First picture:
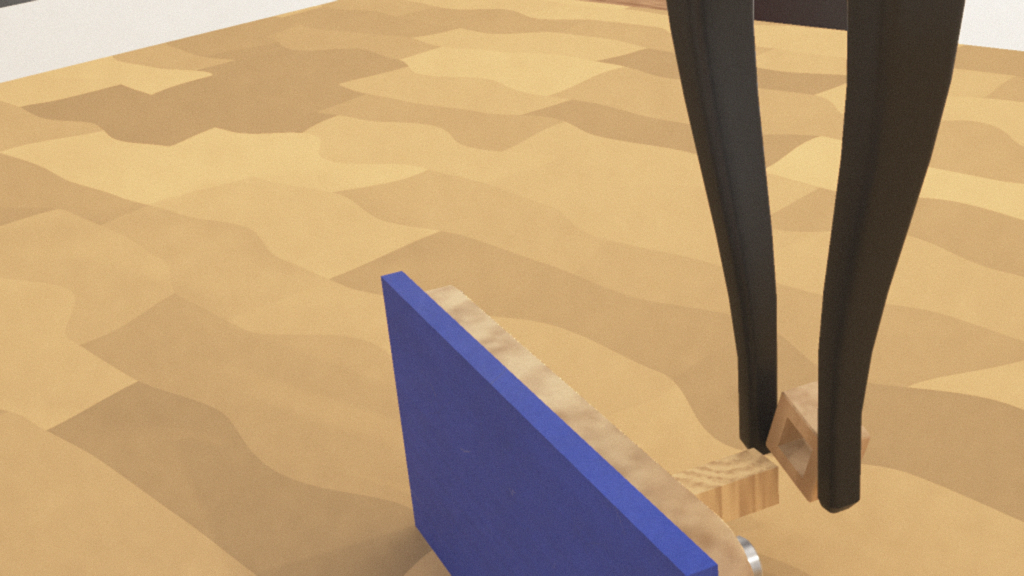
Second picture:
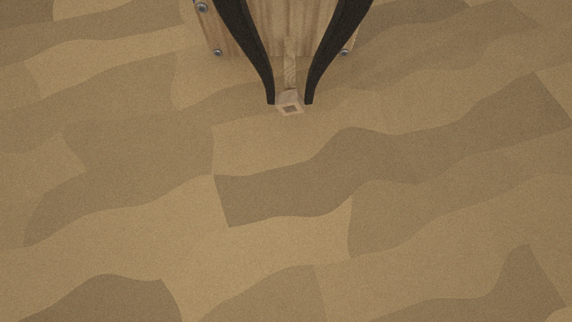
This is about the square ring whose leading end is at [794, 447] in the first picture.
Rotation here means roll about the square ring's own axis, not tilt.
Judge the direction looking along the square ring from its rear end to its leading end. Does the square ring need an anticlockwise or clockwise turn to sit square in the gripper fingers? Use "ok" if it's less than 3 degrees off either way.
clockwise
